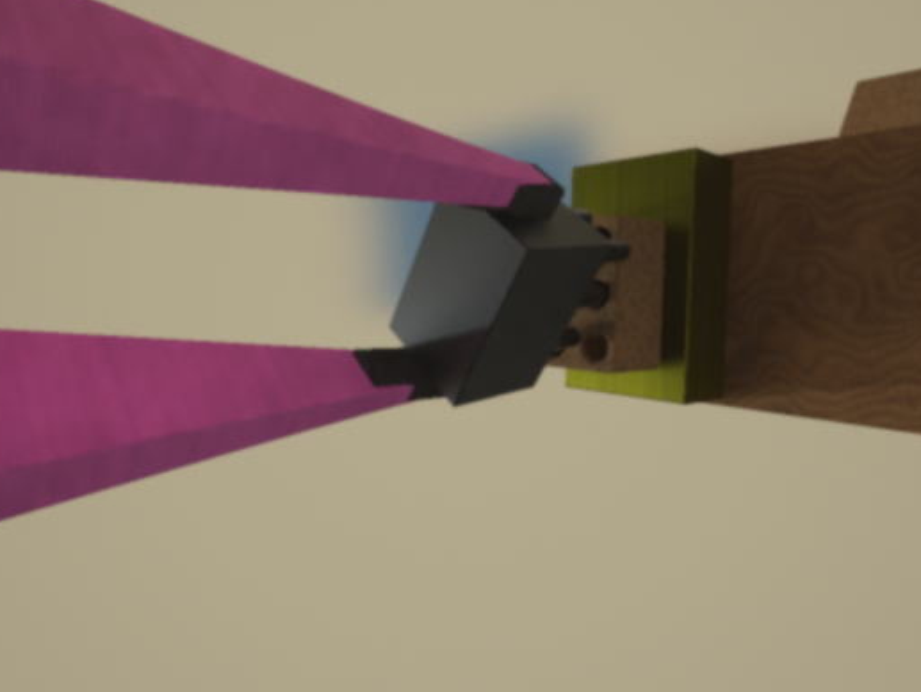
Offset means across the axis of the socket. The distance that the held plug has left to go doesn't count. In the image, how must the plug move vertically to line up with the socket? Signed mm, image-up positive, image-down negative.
-3 mm
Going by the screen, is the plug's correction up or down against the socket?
The correction is down on the screen.
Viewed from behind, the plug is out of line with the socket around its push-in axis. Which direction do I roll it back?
Counterclockwise
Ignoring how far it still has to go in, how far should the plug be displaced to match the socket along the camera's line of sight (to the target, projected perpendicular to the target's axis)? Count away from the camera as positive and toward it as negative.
+3 mm
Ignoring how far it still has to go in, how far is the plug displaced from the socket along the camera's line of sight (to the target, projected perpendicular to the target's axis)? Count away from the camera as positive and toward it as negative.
-3 mm
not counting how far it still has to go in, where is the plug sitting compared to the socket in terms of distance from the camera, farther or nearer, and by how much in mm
nearer, 3 mm
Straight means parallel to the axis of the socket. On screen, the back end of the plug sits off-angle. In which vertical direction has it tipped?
Down
